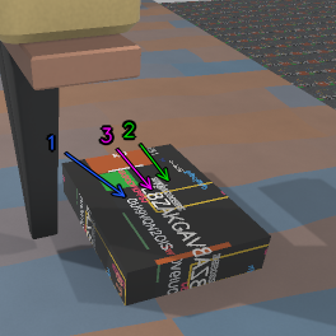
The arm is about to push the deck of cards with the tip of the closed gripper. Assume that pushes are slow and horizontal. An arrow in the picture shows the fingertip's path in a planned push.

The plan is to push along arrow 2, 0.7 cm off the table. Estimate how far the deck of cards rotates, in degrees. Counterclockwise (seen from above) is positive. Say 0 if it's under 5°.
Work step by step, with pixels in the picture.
The push goes from (140, 144) to (167, 179).
In the picture, it goes mostly down.
The center of mass is at (151, 210).
The push's line passes right of the center of mass.
Pushing down, right of the center of mass, turns it clockwise.
Answer: -9
